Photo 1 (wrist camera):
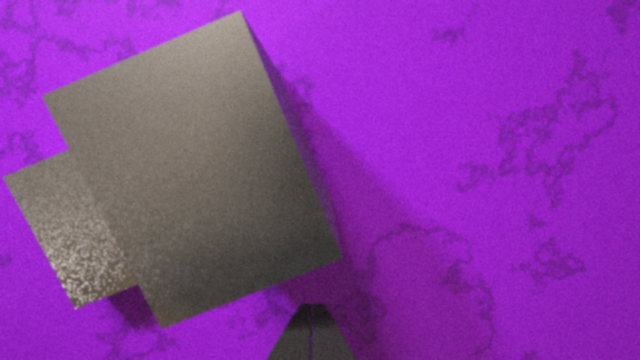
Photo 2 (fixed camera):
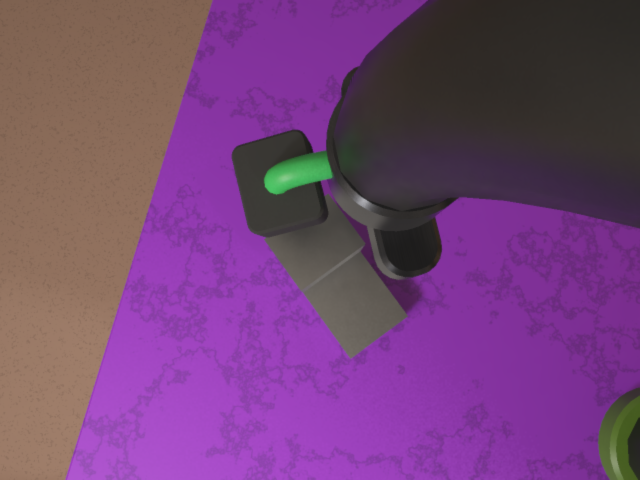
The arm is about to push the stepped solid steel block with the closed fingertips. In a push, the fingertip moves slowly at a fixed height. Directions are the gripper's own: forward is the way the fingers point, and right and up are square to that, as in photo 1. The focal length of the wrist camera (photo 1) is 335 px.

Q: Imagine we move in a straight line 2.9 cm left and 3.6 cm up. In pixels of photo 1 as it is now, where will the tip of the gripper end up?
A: [218, 211]

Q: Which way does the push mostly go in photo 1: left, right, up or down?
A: up

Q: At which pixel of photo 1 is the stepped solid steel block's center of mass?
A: [203, 178]

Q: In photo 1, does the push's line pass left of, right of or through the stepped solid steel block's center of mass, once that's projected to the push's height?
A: Through it

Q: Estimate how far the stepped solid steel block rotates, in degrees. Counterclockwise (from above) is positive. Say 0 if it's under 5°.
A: 0

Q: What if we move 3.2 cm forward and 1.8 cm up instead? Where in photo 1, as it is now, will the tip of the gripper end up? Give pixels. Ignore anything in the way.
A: [313, 236]
